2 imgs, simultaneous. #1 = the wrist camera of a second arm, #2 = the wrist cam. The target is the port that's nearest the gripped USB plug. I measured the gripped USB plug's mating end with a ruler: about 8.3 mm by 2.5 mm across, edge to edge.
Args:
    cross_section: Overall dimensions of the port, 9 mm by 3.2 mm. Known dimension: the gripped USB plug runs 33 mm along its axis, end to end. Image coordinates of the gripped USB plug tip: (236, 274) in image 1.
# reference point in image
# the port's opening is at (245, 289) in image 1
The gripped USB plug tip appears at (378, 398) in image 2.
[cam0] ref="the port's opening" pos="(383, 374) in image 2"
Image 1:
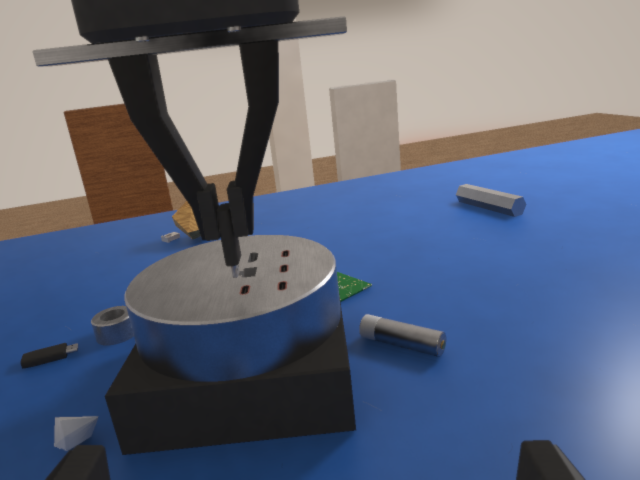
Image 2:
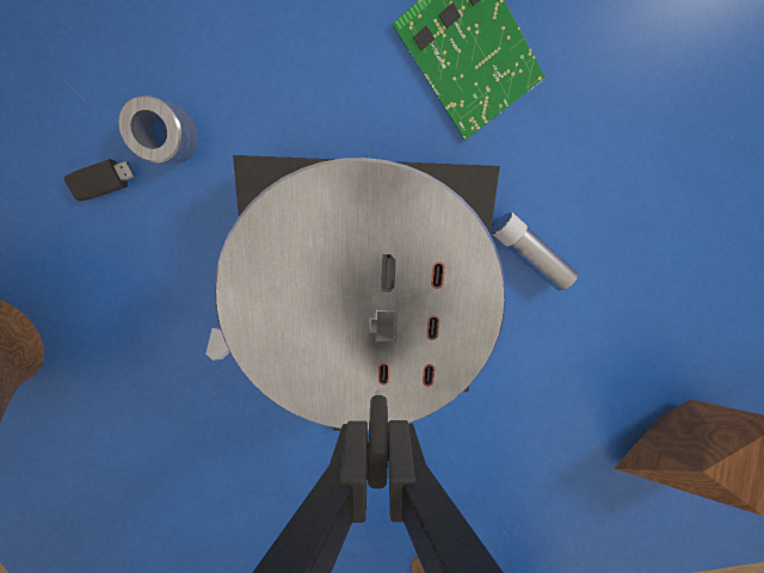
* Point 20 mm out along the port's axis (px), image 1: (238, 251)
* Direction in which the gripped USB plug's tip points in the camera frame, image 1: [0.11, 0.93, 0.34]
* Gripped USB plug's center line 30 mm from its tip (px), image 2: (377, 463)
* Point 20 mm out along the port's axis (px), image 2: (384, 406)
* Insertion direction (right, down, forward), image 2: [-0.01, -0.31, 0.95]
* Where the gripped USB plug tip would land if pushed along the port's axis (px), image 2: (378, 383)
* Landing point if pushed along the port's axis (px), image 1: (239, 294)
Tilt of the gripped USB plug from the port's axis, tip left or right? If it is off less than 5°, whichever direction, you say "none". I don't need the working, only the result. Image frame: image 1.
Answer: none
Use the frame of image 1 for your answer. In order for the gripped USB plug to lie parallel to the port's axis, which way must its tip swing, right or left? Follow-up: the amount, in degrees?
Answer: 0°
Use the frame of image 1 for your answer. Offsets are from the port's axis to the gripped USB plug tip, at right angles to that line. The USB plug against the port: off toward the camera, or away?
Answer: toward the camera
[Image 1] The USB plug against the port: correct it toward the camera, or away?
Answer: away
